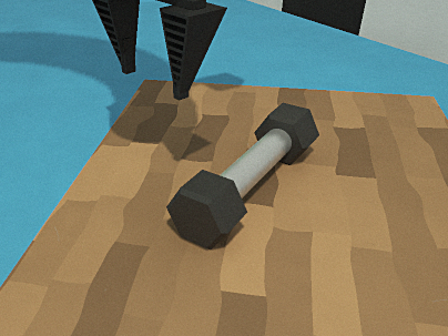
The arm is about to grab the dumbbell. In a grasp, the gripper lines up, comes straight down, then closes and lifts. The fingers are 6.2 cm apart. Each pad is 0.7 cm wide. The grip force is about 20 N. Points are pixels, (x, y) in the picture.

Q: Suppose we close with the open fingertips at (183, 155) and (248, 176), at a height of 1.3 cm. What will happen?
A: A finger hits the dumbbell on the way in.
